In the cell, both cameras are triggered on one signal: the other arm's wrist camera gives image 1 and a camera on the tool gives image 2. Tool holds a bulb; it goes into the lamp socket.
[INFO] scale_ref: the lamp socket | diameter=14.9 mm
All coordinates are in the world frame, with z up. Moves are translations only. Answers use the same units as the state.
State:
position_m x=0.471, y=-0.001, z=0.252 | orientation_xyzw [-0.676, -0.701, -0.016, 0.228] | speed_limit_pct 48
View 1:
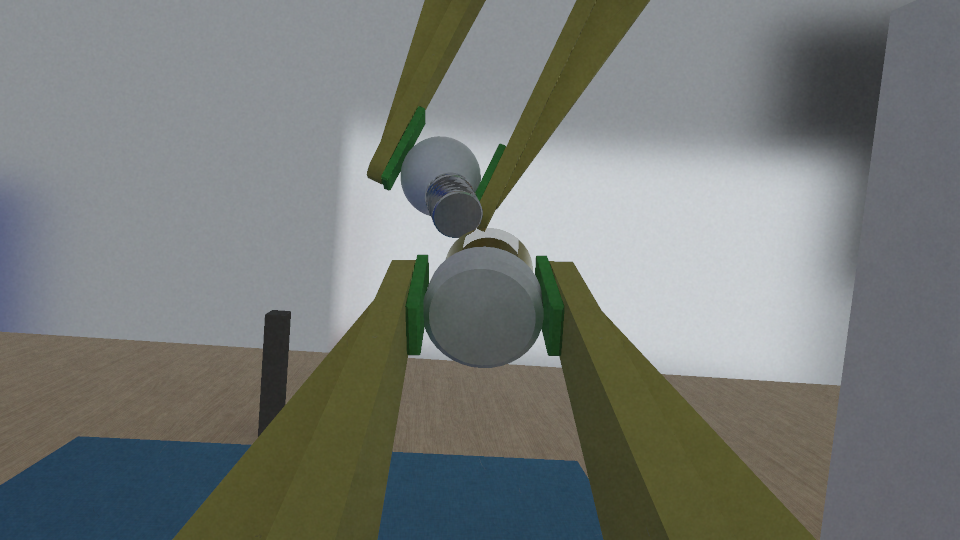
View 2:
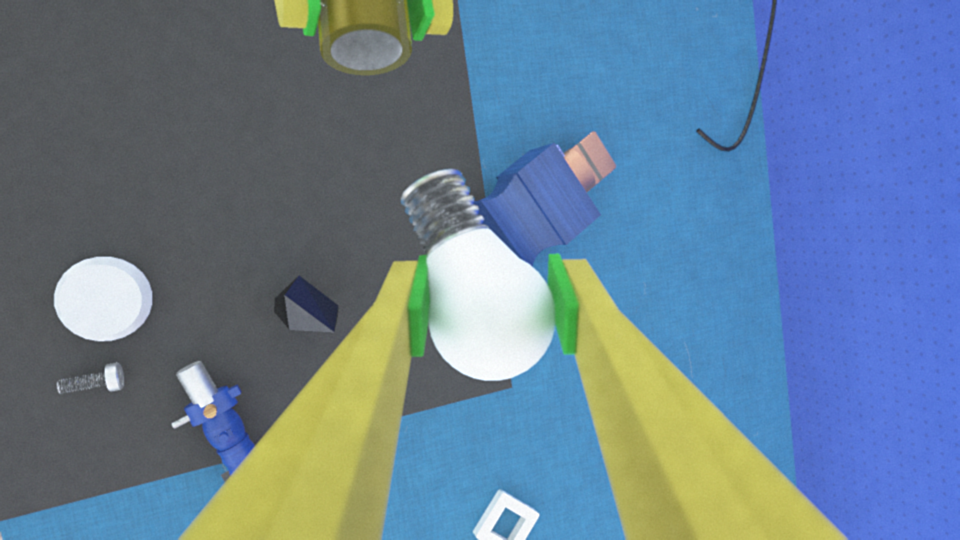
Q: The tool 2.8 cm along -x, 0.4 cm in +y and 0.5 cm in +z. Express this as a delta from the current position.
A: x=-0.028, y=0.004, z=0.005
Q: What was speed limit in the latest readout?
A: 48%
